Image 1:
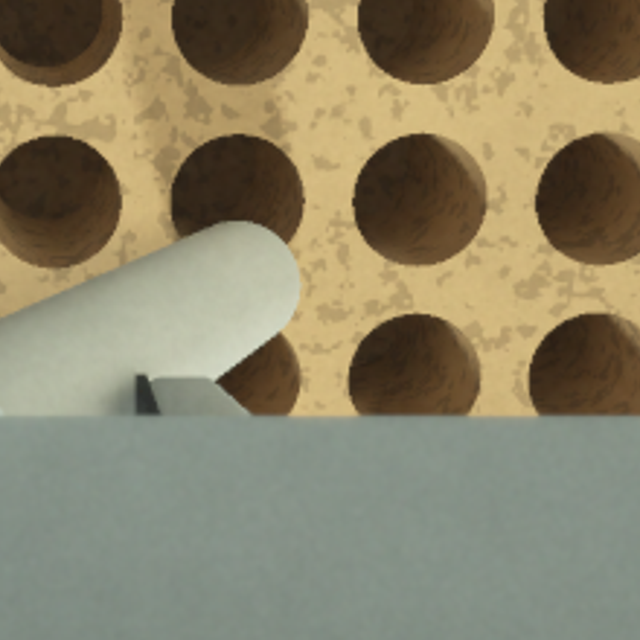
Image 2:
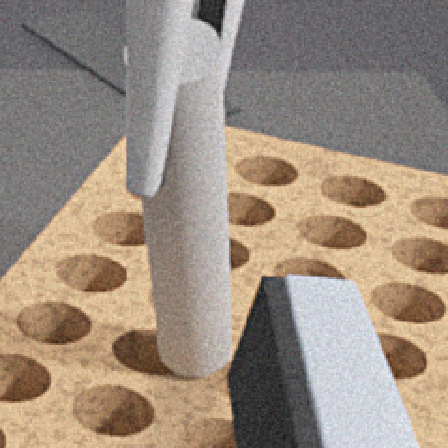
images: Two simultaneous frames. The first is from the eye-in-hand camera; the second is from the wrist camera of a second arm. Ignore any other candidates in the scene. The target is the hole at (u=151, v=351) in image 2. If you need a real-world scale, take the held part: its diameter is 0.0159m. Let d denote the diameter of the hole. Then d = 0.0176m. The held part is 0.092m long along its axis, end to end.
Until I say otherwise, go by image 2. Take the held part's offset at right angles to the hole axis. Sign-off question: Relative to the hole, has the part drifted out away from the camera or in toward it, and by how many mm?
In toward the camera, 2.4 mm
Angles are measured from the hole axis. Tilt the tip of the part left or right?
Left
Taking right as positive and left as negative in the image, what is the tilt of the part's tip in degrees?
7°
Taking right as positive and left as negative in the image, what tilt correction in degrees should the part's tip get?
-7°
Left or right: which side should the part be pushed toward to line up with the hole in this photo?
left
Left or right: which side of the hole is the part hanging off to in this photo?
right
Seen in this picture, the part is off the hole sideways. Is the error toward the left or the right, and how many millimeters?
Toward the right, 9.5 mm
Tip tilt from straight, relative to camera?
22° away from the camera.
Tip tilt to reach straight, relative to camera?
22° toward the camera.
